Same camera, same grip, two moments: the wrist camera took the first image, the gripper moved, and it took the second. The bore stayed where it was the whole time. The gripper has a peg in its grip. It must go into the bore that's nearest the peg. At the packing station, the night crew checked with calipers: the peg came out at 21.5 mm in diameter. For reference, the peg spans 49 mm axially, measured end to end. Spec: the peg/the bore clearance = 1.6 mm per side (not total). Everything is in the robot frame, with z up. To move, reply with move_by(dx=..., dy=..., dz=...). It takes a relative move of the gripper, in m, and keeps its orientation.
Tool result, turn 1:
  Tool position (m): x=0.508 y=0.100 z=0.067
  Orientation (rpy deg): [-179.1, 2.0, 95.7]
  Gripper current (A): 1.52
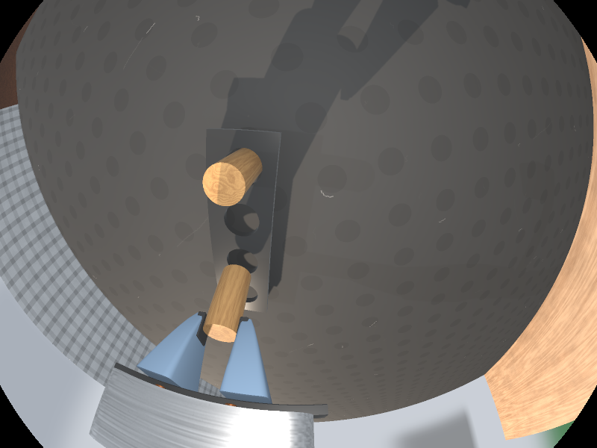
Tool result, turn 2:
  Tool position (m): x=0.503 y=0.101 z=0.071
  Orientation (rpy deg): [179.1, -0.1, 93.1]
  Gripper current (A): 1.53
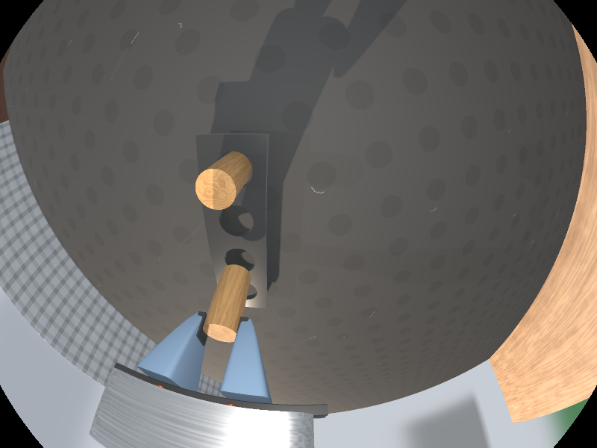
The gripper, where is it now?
x=0.503 y=0.101 z=0.071

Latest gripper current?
1.53 A
